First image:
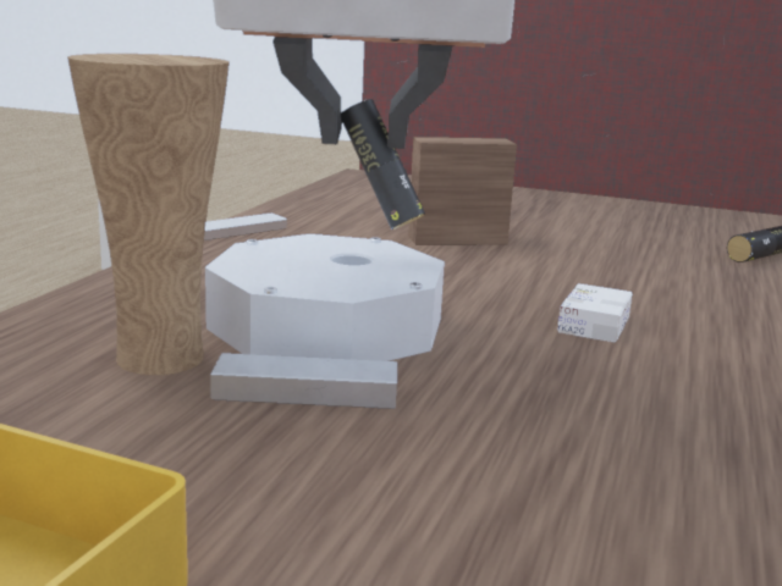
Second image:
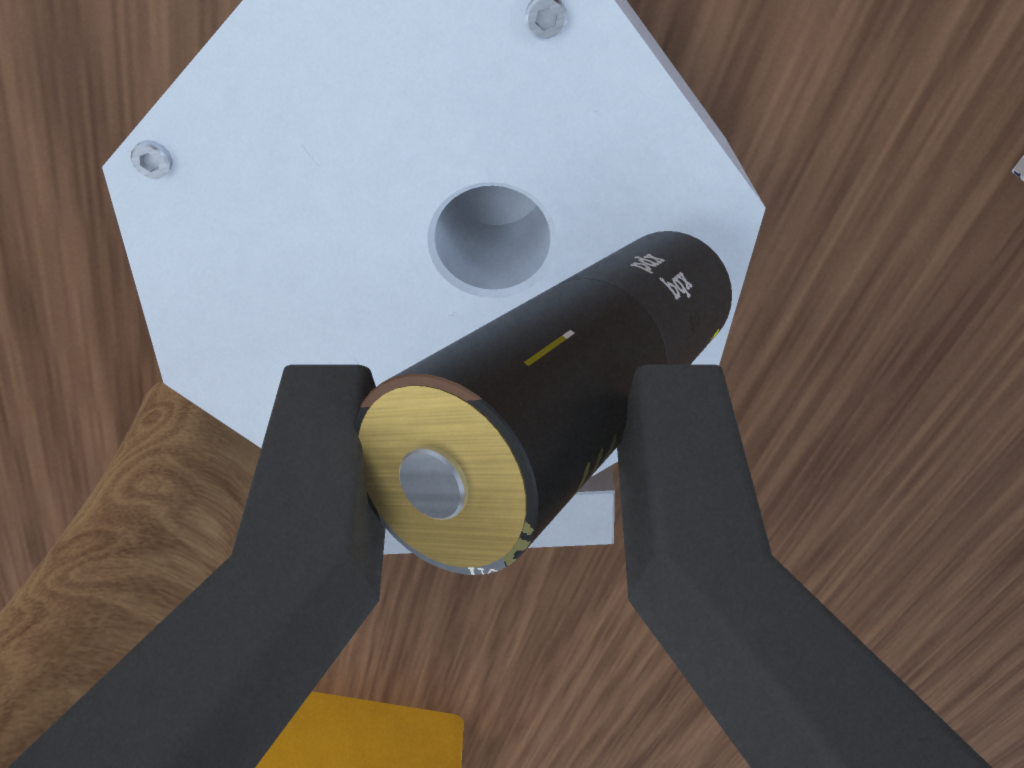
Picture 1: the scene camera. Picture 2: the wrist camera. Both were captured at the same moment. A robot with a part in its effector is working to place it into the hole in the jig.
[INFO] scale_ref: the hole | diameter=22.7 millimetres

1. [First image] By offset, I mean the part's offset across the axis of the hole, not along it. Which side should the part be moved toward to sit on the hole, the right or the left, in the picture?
left
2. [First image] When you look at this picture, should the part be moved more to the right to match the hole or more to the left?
left
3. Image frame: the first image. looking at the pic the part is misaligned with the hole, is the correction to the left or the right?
to the left
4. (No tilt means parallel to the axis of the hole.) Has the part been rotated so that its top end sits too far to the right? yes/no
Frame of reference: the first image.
no
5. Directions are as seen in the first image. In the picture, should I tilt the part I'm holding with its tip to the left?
Yes
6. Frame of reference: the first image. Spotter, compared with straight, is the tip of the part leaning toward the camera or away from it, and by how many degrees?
Toward the camera, 18°
